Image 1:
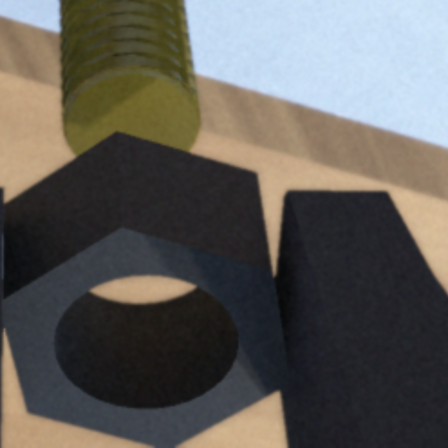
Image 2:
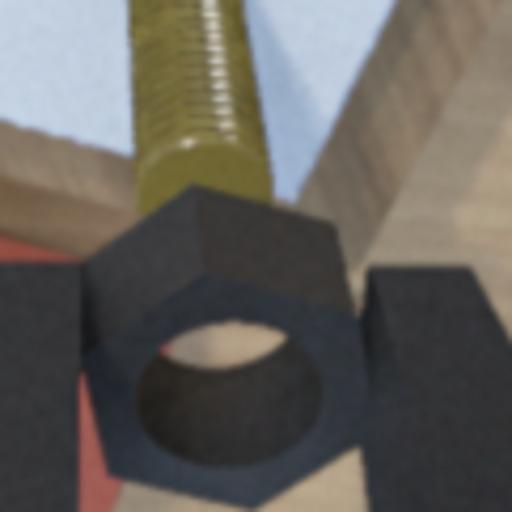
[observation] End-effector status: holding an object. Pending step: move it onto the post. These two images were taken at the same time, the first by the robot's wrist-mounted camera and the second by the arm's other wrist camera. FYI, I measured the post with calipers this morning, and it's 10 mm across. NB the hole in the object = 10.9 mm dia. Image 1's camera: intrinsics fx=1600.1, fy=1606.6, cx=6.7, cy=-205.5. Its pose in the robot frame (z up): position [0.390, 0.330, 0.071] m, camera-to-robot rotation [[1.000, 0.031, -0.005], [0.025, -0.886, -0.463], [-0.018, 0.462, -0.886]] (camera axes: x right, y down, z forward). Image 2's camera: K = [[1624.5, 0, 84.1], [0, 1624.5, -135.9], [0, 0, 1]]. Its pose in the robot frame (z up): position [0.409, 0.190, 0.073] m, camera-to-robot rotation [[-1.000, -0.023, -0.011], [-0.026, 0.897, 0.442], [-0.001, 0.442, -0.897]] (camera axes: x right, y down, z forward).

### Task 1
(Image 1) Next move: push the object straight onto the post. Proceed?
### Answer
Yes. It's lined up and straight, so guide it straight on.
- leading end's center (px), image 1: x=139, y=240
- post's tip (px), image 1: x=131, y=127
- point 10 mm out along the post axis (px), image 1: x=139, y=228
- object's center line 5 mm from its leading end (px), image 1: x=143, y=299
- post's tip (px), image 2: x=205, y=197
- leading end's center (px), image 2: x=216, y=299
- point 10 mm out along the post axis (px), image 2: x=216, y=297
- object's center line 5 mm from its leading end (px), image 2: x=224, y=355
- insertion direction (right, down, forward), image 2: [0.00, -0.44, 0.90]
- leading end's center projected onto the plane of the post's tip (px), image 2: x=205, y=192
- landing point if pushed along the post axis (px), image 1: x=131, y=131
